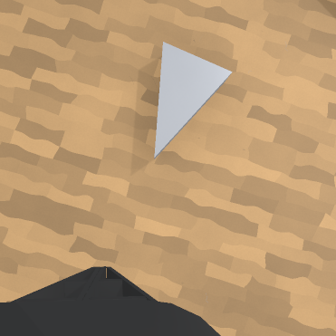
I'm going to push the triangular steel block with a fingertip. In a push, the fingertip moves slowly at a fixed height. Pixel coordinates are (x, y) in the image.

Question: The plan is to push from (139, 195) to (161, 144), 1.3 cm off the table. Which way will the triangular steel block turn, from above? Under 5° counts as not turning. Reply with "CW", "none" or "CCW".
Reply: none
